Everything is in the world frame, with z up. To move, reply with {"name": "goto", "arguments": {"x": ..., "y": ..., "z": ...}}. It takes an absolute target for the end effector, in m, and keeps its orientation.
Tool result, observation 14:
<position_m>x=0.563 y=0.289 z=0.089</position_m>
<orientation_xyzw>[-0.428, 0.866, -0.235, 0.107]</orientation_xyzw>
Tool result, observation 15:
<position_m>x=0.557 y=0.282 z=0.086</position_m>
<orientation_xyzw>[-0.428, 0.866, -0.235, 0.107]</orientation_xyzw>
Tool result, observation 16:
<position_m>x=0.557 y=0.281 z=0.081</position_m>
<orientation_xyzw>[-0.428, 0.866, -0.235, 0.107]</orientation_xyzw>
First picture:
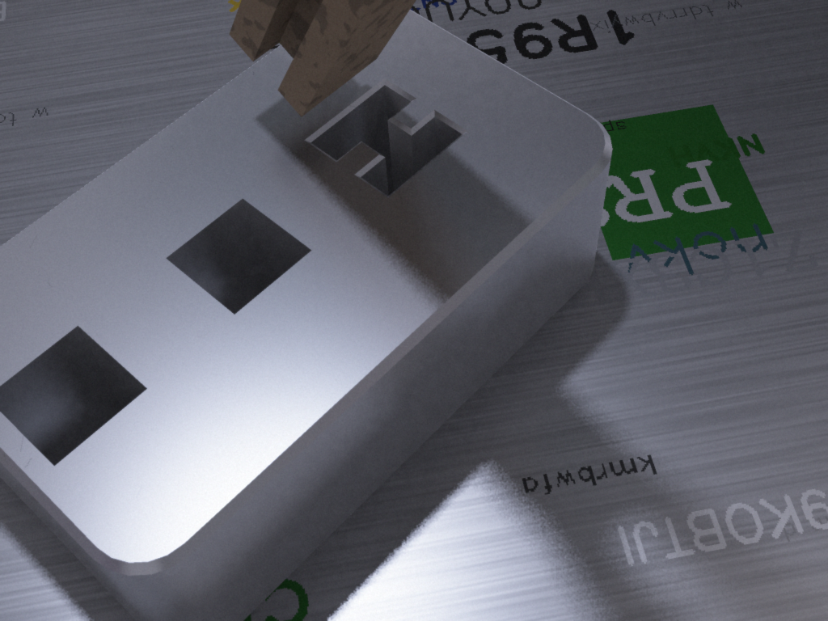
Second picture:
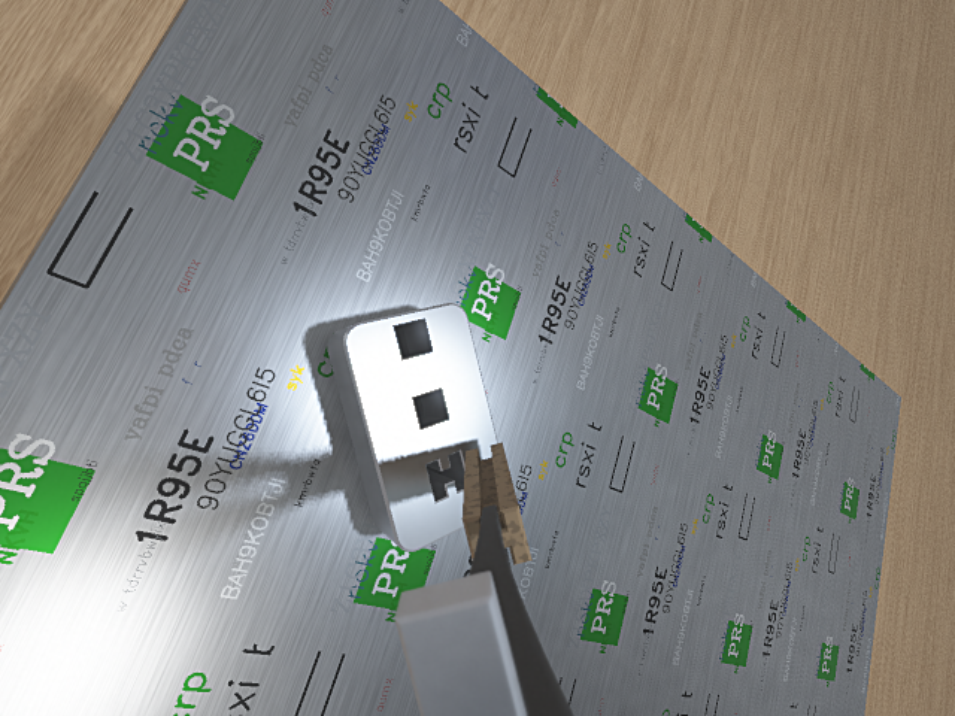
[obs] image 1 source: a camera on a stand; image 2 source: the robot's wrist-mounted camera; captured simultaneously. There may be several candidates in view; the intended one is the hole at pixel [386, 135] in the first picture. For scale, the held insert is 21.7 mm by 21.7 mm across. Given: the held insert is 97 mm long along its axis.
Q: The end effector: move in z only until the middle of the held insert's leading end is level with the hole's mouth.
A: {"name": "goto", "arguments": {"x": 0.557, "y": 0.281, "z": 0.069}}

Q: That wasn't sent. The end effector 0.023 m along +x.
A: {"name": "goto", "arguments": {"x": 0.580, "y": 0.281, "z": 0.081}}

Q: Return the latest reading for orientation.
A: [-0.428, 0.866, -0.235, 0.107]
